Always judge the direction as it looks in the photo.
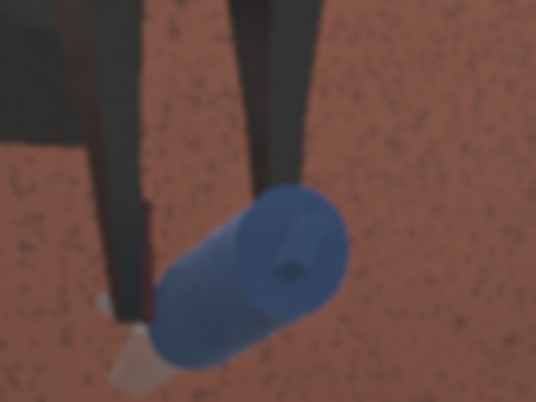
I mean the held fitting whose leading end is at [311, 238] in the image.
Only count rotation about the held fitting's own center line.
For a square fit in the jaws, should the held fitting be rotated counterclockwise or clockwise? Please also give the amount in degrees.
Counterclockwise, 27.4 degrees
